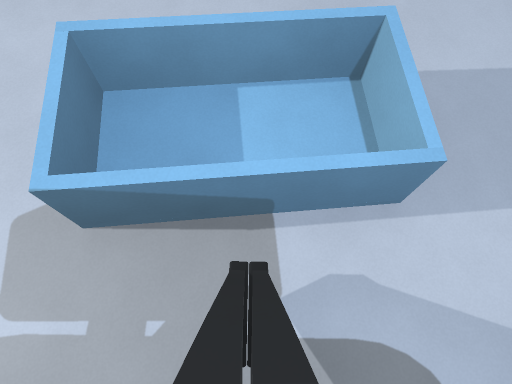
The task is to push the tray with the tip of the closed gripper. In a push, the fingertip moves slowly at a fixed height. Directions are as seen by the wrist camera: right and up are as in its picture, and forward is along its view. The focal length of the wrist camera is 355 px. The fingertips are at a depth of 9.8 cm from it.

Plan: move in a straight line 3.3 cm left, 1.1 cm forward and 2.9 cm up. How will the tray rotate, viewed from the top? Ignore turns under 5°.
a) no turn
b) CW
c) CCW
b

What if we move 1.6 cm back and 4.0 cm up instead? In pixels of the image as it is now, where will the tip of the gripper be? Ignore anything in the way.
[247, 124]

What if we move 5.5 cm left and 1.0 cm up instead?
[48, 243]

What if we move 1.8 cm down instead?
[248, 345]
